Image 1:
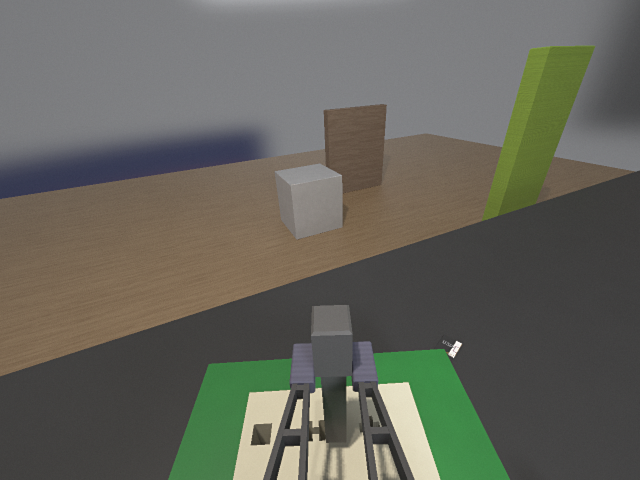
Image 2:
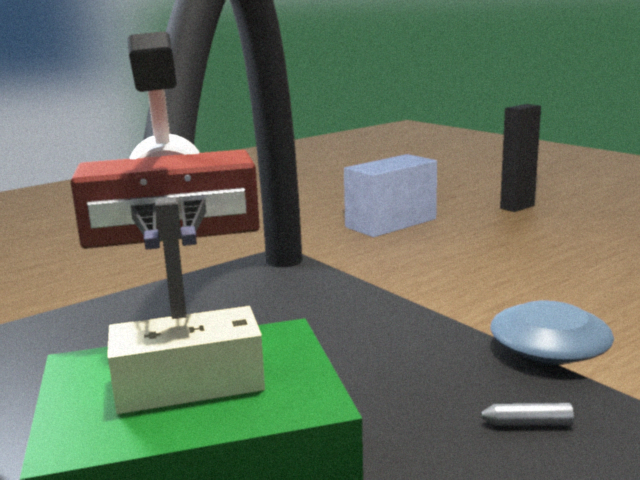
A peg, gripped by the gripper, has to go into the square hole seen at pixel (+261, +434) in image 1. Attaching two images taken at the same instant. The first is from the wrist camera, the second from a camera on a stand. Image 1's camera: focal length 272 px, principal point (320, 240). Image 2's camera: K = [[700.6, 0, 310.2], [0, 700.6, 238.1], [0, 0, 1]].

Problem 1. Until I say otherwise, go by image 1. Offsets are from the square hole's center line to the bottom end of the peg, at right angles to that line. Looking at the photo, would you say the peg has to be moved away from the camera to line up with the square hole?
Yes

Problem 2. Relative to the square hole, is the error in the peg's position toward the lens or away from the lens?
Toward the lens

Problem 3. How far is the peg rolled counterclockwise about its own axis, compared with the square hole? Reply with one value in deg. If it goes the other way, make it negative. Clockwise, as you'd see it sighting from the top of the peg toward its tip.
-2

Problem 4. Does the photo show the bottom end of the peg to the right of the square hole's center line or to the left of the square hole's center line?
Right

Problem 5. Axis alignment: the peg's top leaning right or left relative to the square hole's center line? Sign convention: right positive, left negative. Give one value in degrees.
0

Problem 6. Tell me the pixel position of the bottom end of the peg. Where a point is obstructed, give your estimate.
(335, 431)

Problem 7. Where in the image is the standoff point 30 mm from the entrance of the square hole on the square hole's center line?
(252, 405)

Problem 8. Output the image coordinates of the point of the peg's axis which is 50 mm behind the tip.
(333, 374)

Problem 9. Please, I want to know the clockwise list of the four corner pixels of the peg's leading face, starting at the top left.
(325, 420), (344, 420), (346, 442), (326, 442)

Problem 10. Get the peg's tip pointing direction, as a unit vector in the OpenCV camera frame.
[0.05, 0.86, 0.51]

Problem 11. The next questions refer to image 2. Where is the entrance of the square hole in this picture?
(239, 322)

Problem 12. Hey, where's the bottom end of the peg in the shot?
(179, 315)

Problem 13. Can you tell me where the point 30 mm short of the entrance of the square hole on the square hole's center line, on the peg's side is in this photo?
(236, 284)

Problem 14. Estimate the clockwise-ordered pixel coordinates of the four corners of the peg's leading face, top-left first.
(171, 313), (186, 311), (186, 317), (171, 319)

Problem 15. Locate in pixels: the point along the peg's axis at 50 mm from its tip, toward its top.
(171, 249)

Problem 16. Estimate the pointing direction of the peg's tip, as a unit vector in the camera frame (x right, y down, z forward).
[0.04, 0.95, 0.32]

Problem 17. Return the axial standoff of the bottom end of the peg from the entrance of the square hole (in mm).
9.8 mm

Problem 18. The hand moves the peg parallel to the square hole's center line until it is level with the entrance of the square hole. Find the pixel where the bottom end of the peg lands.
(180, 327)

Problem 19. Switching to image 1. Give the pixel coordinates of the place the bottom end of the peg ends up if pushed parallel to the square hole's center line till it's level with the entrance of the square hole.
(336, 440)
